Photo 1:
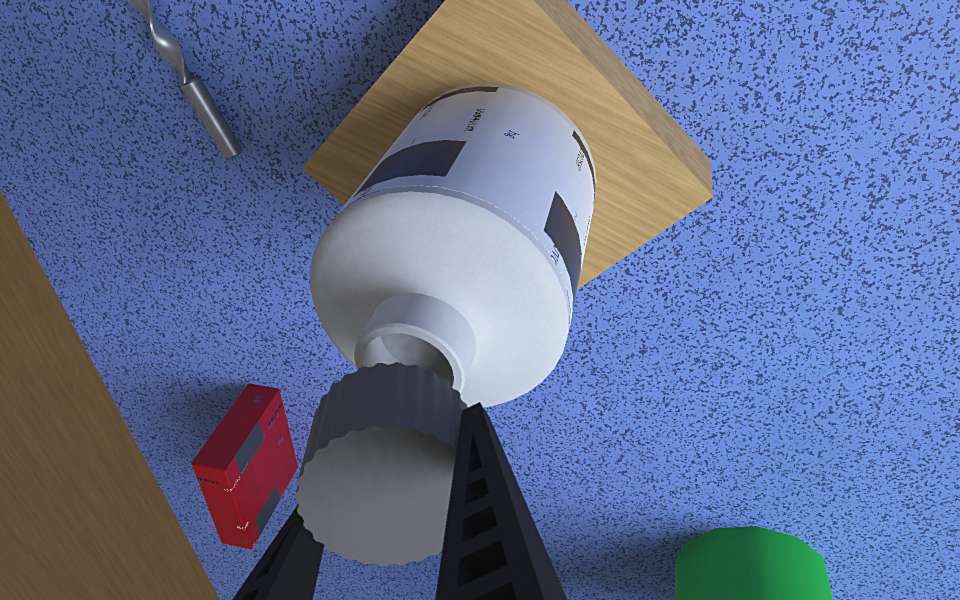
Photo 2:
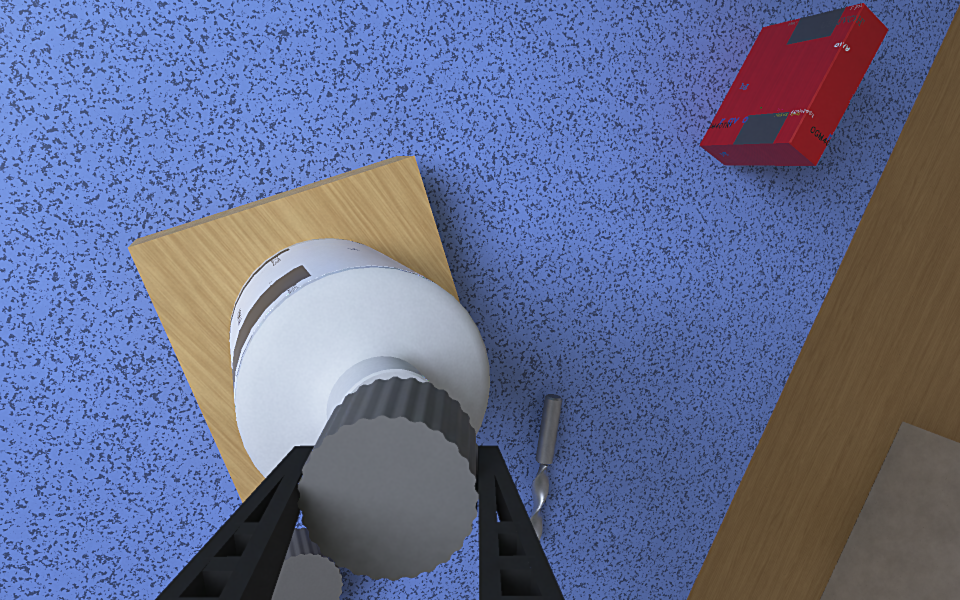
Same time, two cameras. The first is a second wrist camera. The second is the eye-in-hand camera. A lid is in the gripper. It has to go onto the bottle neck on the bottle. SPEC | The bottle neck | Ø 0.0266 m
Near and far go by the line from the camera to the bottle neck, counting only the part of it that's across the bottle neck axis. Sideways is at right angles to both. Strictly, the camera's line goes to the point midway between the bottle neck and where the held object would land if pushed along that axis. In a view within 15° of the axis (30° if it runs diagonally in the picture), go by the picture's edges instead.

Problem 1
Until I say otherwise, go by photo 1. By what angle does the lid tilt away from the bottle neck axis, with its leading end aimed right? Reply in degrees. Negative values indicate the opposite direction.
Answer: -12

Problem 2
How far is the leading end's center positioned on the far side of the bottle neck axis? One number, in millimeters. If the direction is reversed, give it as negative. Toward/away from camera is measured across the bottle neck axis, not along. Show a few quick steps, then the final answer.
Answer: Photo 1: leading end at [393, 429], bottle neck at [408, 370]
Photo 2: leading end at [400, 450], bottle neck at [391, 423]
Let g be the gap along the axis, d the offset away from photo 1's camera, and s the offset to the right in photo 1
s ≈ 2.4 mm
In photo 1 it looks 12.4 mm out along the axis: 0.73 g + 0.69 d - 0.01 s = 12.4
In photo 2 it looks -1.5 mm across the axis (right is positive): 0.99 d - 0.16 s = -1.5
Solving: g = 18.1 mm, d = -1.1 mm
Answer: -1.1

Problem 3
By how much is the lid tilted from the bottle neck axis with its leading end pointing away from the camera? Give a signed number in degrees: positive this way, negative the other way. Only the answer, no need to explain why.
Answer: 17
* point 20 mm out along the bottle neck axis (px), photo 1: [378, 434]
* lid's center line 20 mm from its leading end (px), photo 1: [388, 496]
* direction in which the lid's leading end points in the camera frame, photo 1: [-0.07, -0.43, 0.90]
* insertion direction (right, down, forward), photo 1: [0.22, -0.58, 0.78]
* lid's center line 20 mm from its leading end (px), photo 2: [388, 498]
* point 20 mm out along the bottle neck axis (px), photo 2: [413, 457]
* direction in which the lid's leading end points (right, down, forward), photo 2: [-0.01, -0.21, 0.98]
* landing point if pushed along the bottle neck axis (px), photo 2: [381, 420]
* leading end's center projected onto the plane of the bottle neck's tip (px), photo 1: [418, 371]

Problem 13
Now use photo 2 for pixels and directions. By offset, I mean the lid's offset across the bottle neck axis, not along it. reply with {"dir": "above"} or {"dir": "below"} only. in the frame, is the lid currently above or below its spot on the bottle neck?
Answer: {"dir": "above"}

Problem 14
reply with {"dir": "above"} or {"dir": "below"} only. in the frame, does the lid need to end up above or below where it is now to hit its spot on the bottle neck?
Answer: {"dir": "below"}

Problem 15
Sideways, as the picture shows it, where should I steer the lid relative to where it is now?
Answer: Further right

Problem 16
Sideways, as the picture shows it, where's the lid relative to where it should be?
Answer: Too far left
